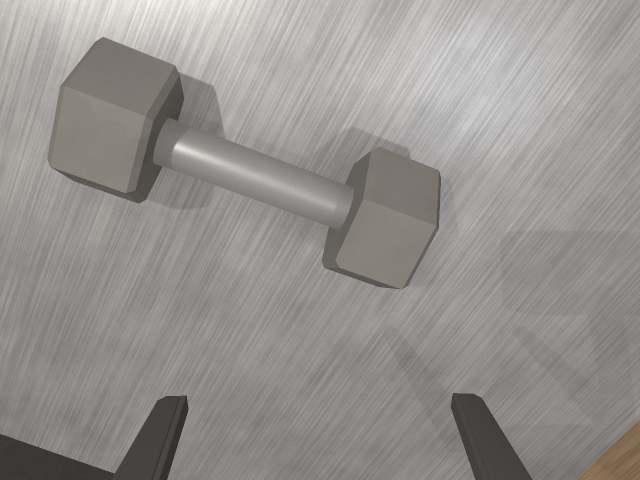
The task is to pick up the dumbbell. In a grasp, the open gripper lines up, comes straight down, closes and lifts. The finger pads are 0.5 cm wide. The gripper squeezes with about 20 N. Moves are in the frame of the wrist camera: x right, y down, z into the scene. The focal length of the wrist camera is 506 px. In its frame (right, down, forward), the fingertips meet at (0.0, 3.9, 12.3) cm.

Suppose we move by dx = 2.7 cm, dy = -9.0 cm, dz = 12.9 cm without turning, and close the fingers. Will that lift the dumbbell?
No
